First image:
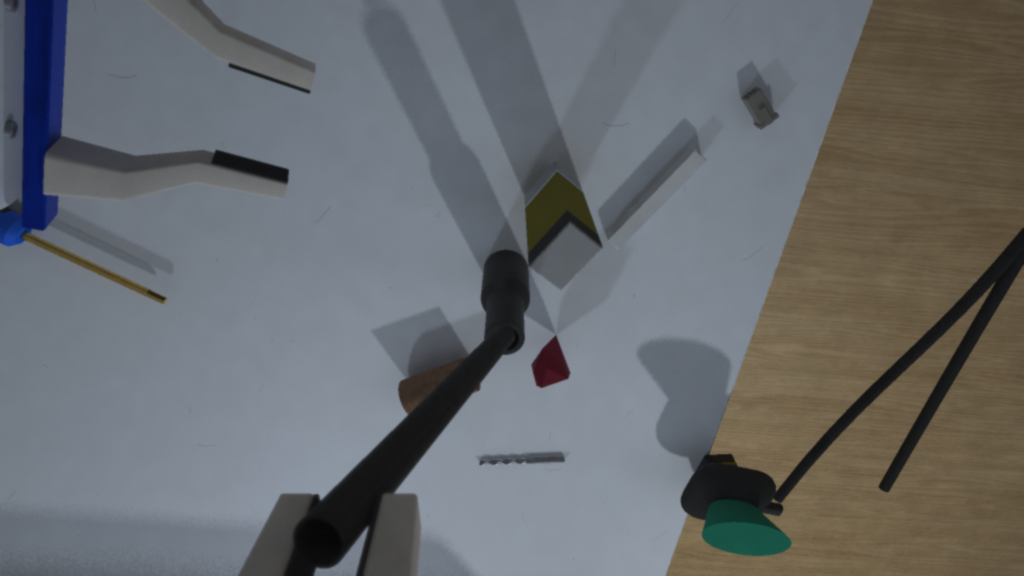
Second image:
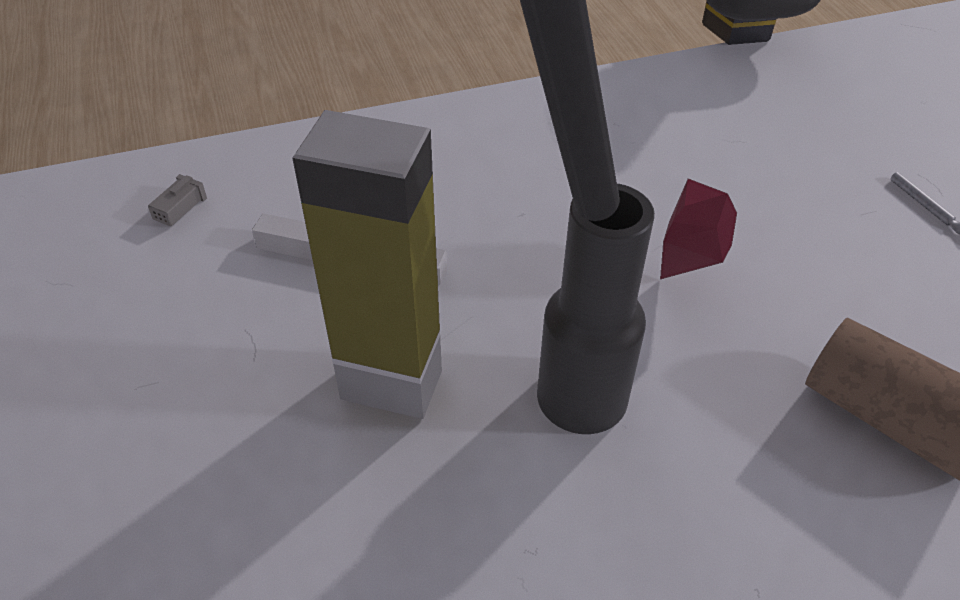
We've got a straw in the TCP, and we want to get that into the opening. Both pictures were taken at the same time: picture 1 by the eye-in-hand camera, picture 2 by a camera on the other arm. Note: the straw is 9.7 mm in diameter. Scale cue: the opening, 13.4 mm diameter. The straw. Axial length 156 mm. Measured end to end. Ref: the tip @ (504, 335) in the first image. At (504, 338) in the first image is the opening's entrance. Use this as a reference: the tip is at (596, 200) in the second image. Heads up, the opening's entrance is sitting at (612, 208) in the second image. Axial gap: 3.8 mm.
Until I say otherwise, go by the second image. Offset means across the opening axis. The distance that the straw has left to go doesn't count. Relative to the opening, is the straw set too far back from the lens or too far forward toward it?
Too far forward toward the lens, 2 mm.
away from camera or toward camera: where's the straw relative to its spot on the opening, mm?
toward camera, 2 mm
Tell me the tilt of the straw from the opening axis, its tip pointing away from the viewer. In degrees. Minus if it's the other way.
21
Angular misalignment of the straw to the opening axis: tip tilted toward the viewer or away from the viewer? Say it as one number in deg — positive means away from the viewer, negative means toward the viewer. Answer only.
21
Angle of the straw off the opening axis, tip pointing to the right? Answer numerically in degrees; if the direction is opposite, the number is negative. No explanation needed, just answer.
10
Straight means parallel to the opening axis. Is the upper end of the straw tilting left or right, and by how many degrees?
Left, 10 degrees
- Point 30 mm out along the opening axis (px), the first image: (503, 379)
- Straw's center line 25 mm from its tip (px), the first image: (491, 349)
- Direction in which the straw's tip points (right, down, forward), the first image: [0.19, -0.14, 0.97]
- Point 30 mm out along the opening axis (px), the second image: (630, 93)
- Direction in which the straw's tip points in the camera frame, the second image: [0.23, 0.39, 0.89]
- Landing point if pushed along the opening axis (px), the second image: (594, 213)
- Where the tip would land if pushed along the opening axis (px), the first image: (504, 330)
